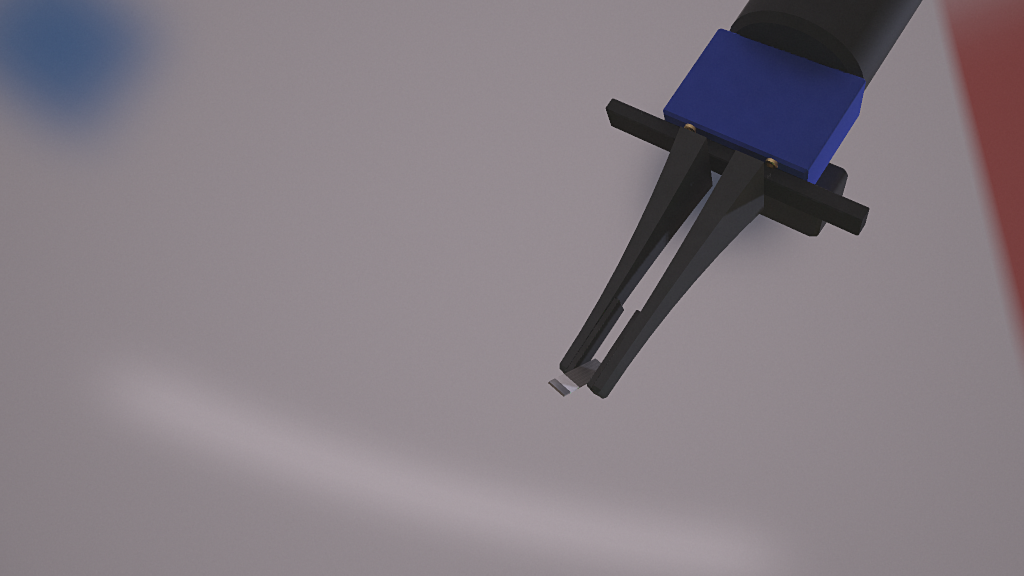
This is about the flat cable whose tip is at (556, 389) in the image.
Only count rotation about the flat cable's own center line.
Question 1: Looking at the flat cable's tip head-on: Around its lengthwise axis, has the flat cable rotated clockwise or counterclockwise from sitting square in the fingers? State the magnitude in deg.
clockwise, 9°

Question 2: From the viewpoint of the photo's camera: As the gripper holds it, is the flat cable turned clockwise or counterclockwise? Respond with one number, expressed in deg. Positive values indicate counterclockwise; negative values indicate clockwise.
-9
